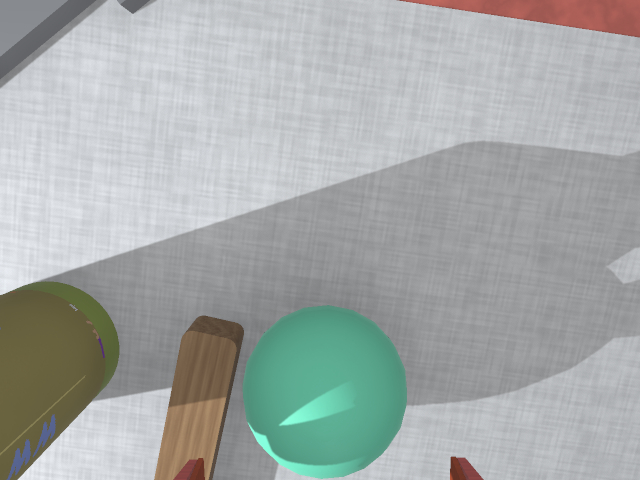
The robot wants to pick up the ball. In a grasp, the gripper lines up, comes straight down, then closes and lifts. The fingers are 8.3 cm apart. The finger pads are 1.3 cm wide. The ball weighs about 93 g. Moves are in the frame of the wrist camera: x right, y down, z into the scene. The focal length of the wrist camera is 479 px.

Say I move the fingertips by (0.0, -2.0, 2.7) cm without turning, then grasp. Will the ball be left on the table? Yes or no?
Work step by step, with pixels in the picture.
Open fingertips: (220, 389) and (430, 388)
Their height above the table: 4.0 cm
Way in: clear.
The fingers overlap it by 2.7 cm from their tips.
Width at the pads: 6.4 cm
Once gripped, the pads press on it about 10° from head-on.
Weight: about 93 g
Center of mass: (324, 387), 0.3 cm horizontally from the middle of where it's gripped
The pads can hold that.
Answer: No

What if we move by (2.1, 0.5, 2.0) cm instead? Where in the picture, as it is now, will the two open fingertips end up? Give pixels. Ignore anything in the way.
(272, 460) and (489, 458)

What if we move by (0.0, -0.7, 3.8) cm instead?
(226, 412) and (424, 410)

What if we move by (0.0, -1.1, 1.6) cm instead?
(215, 424) and (438, 422)
